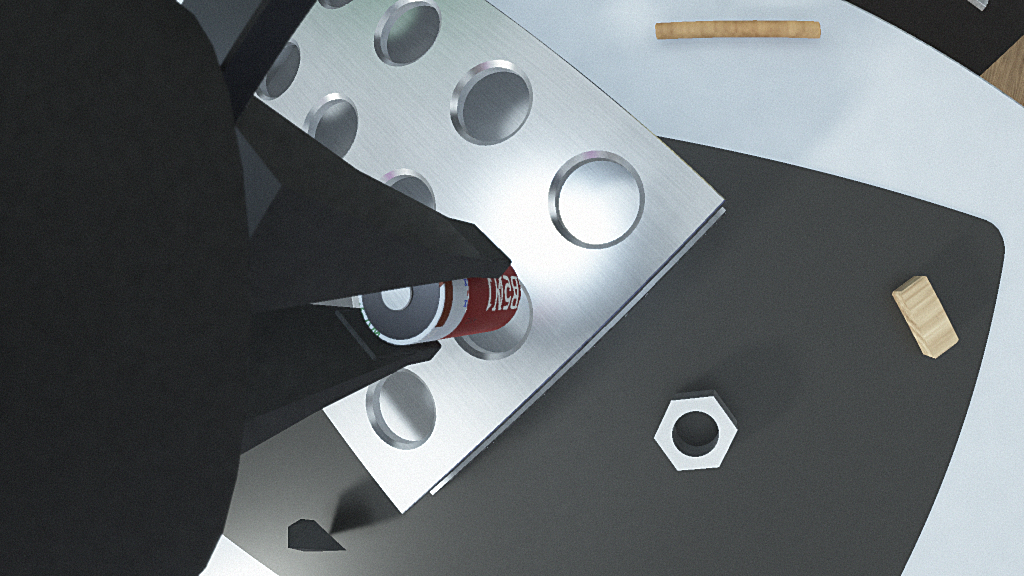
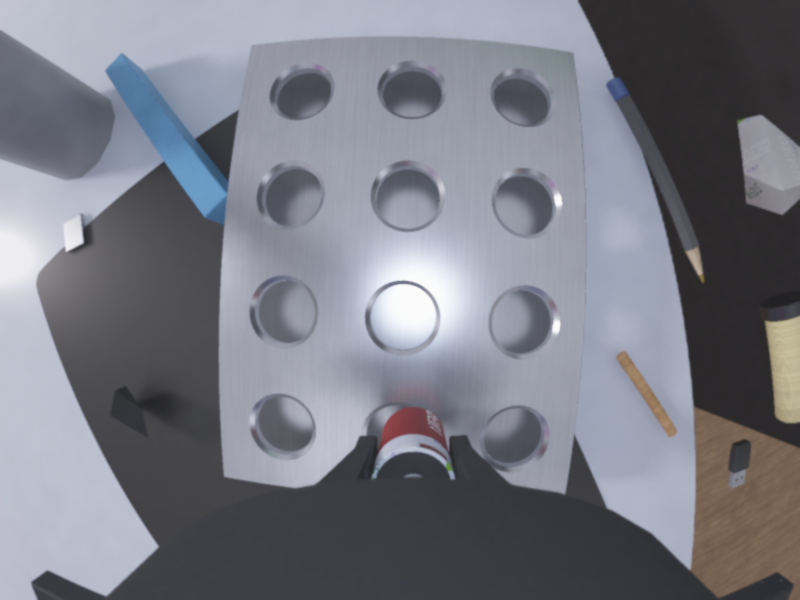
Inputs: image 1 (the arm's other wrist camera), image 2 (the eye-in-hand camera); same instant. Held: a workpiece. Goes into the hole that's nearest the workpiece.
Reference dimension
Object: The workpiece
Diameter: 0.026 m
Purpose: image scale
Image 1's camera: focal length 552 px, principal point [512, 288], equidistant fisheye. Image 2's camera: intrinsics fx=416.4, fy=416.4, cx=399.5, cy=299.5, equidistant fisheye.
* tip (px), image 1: [484, 292]
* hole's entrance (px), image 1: [488, 313]
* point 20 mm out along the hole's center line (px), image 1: [461, 316]
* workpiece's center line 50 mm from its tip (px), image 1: [398, 292]
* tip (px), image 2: [413, 436]
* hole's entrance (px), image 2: [397, 437]
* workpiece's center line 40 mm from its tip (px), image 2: [413, 473]
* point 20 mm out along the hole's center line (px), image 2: [395, 453]
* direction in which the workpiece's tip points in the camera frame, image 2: [0.03, 0.01, 1.00]
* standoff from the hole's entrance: 8 mm
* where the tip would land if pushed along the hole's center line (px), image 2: [413, 430]
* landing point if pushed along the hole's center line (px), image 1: [494, 291]
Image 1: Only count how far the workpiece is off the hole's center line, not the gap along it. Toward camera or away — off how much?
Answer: 3 mm toward the camera.
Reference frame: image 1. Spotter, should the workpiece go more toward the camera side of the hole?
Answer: No
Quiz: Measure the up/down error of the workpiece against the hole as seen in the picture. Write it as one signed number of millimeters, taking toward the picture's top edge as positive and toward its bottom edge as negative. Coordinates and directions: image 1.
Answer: +7 mm
